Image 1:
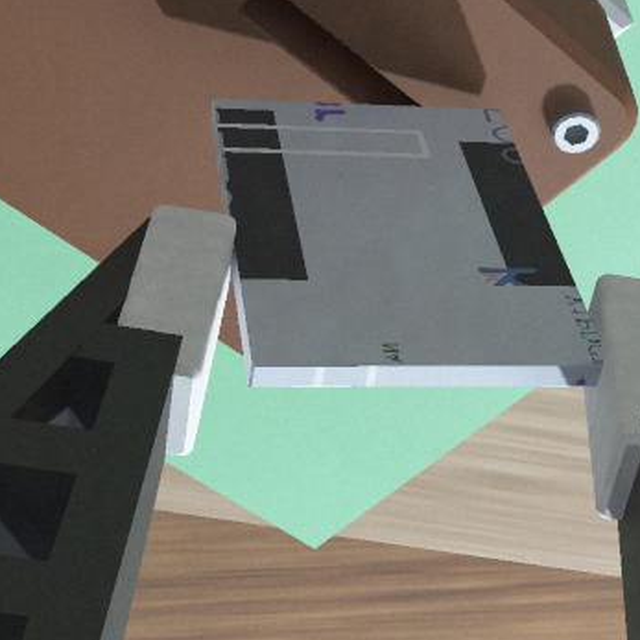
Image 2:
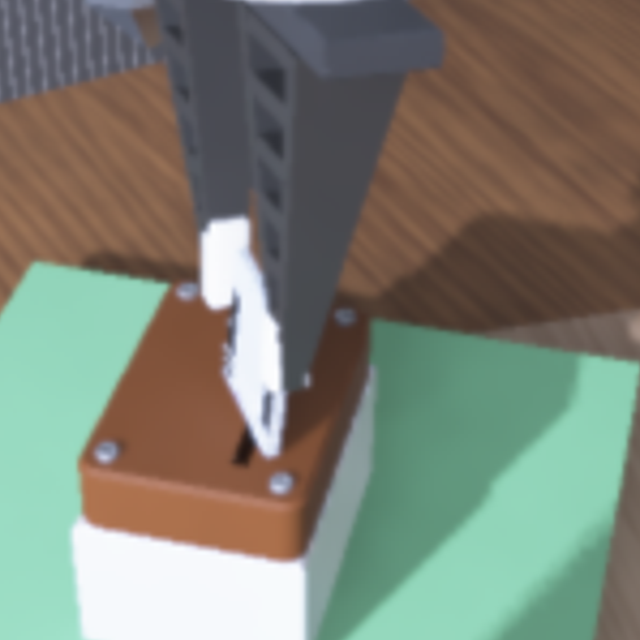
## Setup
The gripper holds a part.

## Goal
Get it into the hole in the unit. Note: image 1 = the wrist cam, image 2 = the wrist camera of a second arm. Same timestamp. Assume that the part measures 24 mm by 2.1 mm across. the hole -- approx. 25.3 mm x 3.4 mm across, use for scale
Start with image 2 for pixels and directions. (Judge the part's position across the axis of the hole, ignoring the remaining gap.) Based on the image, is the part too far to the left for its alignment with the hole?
Yes

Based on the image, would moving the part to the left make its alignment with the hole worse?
Yes

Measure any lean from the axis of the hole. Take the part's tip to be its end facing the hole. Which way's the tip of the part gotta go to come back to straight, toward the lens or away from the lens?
Toward

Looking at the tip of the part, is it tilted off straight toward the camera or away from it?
Away

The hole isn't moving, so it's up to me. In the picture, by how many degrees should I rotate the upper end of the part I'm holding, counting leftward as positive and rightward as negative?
5°

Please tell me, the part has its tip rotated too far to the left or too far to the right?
Too far to the left.

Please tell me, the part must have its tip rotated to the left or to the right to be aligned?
To the right.

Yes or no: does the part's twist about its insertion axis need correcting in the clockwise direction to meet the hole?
Yes

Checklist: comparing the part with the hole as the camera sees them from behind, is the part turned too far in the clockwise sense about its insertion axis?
No

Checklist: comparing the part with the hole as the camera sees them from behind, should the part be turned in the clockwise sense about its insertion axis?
Yes
